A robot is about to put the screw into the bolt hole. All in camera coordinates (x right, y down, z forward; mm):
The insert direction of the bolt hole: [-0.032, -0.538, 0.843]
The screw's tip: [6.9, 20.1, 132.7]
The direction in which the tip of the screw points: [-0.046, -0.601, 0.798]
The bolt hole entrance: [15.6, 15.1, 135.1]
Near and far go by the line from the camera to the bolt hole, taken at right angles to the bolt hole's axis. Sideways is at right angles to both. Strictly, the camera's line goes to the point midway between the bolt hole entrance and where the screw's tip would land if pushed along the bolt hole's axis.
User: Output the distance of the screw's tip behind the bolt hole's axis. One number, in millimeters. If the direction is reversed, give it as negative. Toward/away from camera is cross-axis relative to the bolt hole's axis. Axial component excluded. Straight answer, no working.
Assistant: 1.4
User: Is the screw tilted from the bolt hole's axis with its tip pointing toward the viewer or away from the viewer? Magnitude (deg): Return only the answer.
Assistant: Toward, 4.5°
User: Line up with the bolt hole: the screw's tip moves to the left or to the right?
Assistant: Right
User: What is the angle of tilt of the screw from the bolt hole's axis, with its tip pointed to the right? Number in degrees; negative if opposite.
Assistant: 0.0
